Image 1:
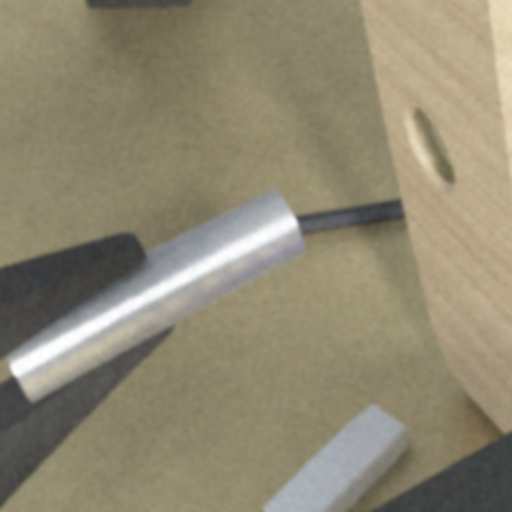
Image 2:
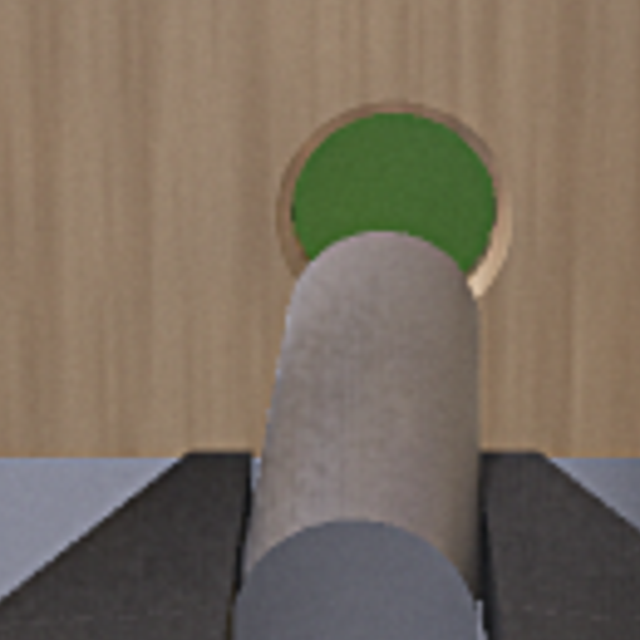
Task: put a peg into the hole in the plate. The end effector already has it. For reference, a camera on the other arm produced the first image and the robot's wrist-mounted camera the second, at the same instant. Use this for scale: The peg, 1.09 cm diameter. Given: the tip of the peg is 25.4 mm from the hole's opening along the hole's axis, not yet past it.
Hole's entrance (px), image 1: (429, 149)
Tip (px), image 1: (287, 221)
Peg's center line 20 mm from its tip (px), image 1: (169, 283)
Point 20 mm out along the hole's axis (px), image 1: (318, 208)
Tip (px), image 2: (383, 324)
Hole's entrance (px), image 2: (394, 217)
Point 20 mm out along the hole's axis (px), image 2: (397, 302)
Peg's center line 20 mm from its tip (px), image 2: (372, 440)
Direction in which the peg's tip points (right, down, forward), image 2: [0.03, -0.29, 0.96]
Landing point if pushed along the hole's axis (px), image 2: (381, 213)
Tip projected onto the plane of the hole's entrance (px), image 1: (429, 145)
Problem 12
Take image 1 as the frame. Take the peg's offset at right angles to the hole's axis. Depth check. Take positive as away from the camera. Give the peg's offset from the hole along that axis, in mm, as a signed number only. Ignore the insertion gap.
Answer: -1
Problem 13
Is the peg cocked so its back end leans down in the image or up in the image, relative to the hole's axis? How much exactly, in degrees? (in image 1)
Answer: Up, 2.1 degrees
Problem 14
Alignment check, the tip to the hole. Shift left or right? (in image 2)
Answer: Right
